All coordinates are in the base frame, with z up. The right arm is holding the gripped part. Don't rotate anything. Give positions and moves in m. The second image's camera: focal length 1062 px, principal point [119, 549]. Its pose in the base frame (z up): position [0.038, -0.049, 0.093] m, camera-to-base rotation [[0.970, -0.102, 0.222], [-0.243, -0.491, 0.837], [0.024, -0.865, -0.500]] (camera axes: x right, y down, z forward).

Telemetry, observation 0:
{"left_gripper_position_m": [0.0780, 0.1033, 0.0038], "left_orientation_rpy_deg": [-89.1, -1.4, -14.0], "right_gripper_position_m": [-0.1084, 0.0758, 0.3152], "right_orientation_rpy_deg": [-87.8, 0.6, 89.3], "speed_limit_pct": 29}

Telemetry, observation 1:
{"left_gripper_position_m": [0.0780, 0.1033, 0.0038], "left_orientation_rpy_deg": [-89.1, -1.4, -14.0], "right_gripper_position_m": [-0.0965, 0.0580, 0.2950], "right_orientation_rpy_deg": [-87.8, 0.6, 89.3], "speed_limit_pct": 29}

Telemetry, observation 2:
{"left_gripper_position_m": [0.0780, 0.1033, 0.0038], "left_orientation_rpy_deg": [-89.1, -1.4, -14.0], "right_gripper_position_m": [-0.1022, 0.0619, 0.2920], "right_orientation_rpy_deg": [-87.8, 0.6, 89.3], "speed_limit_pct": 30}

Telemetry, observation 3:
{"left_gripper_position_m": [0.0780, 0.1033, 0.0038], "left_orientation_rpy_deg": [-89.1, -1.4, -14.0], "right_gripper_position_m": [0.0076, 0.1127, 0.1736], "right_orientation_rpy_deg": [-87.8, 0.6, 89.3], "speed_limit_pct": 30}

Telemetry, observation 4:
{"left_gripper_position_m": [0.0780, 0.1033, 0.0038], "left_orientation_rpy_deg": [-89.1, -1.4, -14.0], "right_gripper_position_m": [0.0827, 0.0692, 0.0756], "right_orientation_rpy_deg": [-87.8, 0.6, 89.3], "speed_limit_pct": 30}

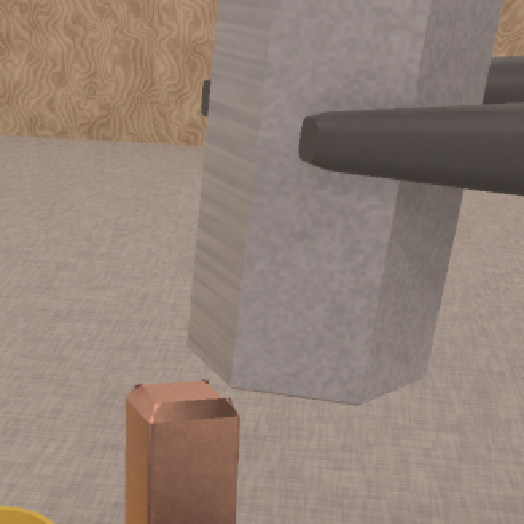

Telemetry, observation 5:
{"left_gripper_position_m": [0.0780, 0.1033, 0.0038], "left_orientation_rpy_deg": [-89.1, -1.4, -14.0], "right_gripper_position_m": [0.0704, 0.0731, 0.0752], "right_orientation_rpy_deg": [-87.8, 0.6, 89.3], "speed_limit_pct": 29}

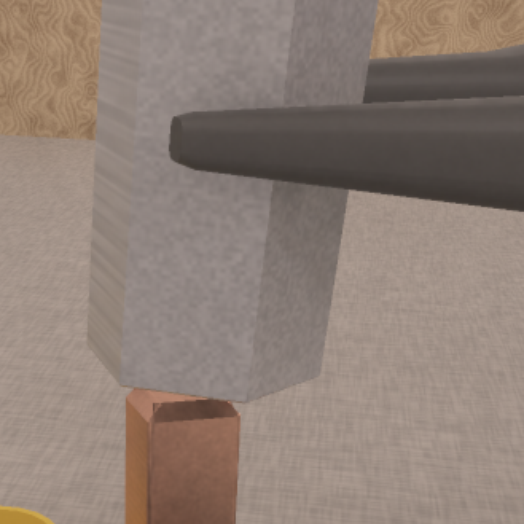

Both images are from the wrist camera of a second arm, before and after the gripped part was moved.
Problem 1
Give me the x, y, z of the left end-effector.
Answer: [0.0780, 0.1033, 0.0038]
